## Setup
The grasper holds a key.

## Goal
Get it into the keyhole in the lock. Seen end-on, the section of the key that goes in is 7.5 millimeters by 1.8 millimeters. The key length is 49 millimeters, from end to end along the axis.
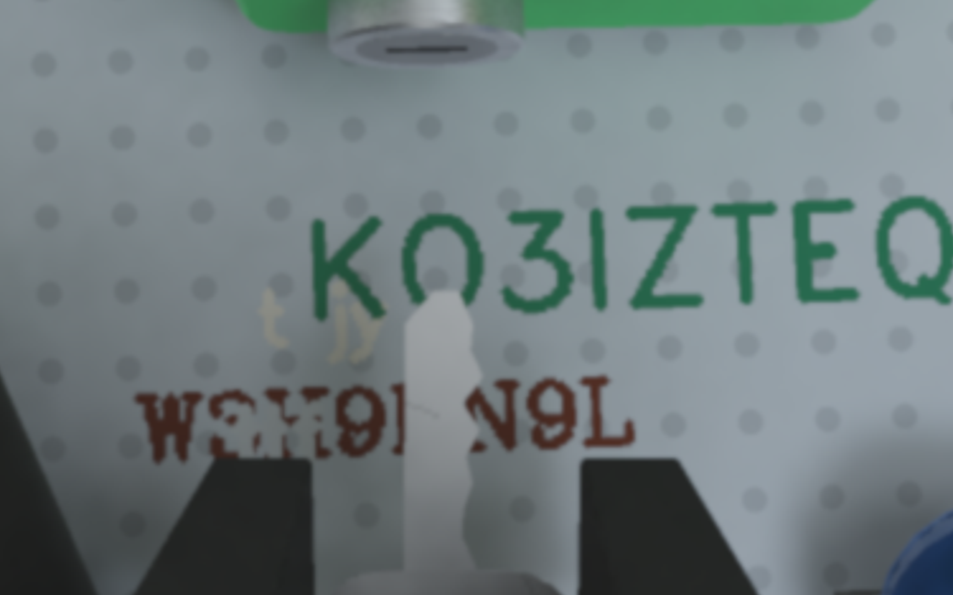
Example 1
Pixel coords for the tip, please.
[446, 292]
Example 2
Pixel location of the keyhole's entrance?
[426, 49]
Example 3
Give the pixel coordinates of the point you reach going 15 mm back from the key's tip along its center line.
[446, 455]
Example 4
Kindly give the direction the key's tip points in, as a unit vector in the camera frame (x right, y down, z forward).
[0.00, -0.99, 0.11]
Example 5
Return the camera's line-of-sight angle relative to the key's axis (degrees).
83
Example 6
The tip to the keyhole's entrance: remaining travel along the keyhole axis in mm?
23 mm
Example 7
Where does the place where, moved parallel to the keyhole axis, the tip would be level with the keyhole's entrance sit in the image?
[441, 43]
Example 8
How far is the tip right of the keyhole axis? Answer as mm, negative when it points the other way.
+1
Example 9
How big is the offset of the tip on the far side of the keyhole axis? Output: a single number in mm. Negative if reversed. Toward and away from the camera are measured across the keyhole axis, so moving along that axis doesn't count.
-2
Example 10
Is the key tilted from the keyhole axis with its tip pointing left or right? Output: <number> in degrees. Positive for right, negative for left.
+1
